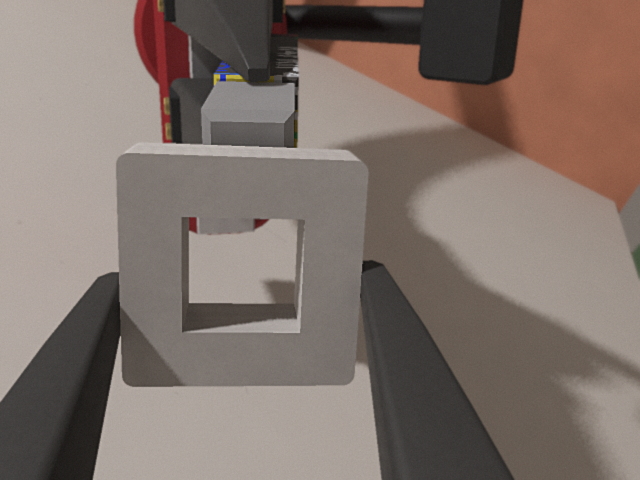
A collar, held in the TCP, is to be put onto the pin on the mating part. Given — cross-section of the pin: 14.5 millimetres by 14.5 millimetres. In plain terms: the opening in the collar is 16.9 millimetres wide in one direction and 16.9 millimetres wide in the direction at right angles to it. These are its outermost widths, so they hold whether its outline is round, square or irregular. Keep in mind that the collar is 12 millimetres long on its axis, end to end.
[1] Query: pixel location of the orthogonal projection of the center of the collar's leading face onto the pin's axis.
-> [245, 167]

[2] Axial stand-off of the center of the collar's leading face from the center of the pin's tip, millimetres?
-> 5.3 mm

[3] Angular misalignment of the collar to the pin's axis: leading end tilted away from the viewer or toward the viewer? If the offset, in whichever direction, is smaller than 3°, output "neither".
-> Away

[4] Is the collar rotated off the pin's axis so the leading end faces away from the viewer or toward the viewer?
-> Away

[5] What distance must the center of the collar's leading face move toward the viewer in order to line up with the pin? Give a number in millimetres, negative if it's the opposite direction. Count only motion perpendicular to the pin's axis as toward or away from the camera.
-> 14.0

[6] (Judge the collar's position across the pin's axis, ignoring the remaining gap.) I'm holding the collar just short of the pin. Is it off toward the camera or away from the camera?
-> It's off away from the camera.

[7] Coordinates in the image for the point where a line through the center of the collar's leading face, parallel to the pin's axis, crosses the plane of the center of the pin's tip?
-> [245, 239]

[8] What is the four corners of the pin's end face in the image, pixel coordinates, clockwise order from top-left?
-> [210, 121], [284, 122], [283, 192], [212, 190]

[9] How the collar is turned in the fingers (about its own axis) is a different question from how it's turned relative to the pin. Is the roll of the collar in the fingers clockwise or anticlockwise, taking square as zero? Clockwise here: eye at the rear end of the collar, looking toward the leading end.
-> Clockwise

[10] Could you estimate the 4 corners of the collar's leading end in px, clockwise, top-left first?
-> [130, 141], [355, 150], [342, 351], [135, 351]

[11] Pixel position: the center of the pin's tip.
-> [247, 157]

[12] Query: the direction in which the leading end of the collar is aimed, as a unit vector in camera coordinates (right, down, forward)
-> [-0.11, -0.25, 0.96]

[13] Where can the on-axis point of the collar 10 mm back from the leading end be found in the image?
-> [242, 272]

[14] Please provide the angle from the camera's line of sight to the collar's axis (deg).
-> 16

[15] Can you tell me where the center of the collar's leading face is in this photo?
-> [243, 253]

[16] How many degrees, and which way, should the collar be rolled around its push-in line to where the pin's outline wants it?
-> 2° counterclockwise.

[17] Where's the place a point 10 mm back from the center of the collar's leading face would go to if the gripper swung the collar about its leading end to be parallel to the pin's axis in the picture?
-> [238, 282]

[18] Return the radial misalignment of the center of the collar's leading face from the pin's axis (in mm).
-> 14.2
